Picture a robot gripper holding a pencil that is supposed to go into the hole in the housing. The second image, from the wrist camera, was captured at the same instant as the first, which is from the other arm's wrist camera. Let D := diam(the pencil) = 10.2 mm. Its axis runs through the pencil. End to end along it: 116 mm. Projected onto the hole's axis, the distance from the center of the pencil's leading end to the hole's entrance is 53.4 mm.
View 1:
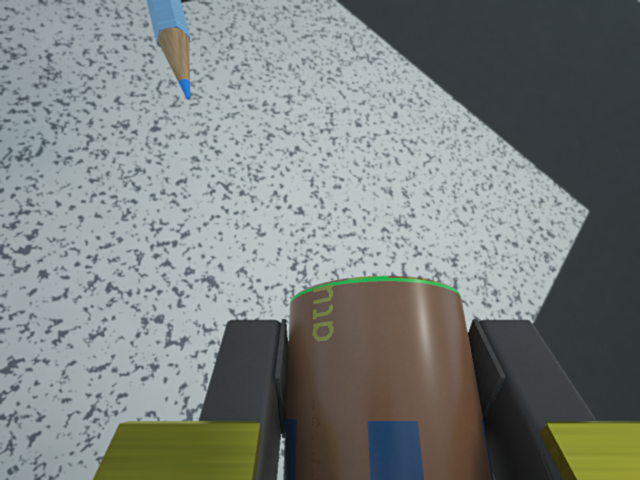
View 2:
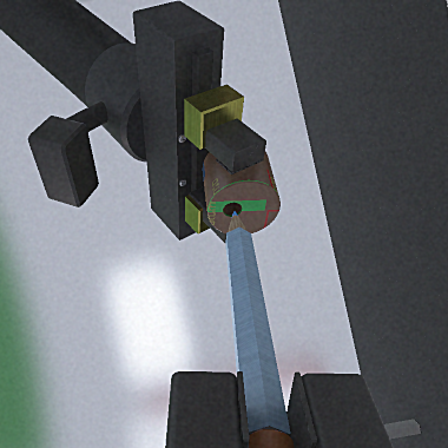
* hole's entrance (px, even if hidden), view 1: (371, 294)
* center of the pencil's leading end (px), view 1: (188, 98)
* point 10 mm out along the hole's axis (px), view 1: (369, 256)
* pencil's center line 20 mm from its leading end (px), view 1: (175, 47)
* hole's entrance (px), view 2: (232, 209)
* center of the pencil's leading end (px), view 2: (234, 212)
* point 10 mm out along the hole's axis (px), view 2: (234, 222)
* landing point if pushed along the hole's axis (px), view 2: (220, 134)
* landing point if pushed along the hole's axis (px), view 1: (148, 281)
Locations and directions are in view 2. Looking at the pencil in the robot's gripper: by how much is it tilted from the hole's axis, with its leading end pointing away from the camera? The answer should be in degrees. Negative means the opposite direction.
19
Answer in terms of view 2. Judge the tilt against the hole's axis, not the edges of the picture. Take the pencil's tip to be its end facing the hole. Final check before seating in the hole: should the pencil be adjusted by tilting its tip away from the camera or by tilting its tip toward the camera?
It should be adjusted by tilting its tip 19° toward the camera.
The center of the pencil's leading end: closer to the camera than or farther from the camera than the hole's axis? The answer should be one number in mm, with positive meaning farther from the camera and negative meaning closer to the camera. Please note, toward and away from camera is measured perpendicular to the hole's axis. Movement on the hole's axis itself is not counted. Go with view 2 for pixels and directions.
-49.9
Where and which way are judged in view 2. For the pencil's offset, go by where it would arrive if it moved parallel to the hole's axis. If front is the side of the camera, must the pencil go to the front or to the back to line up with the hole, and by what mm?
To the back, 49.9 mm.
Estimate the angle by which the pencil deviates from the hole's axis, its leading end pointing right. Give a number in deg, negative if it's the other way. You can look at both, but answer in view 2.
1
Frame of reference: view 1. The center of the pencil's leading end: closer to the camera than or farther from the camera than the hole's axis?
closer
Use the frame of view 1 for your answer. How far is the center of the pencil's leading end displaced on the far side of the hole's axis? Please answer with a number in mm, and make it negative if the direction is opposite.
-2.0
